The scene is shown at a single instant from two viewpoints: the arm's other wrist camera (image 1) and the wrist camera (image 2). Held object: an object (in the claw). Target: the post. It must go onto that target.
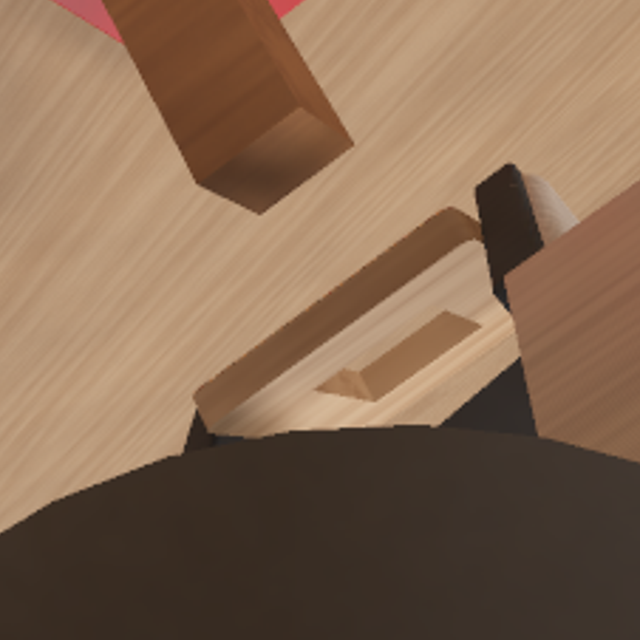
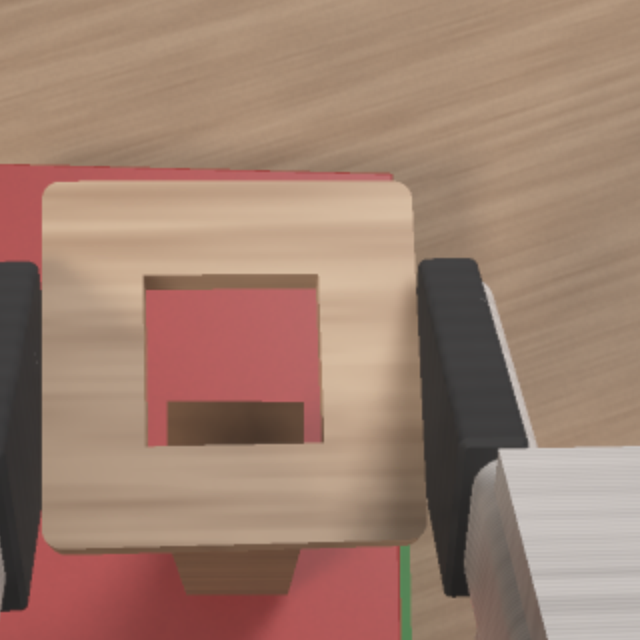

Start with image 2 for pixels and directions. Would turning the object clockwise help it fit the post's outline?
Yes.
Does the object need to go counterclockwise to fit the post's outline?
No
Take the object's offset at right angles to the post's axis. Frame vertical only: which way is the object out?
Toward the top
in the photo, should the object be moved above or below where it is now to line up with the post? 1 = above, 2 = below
2
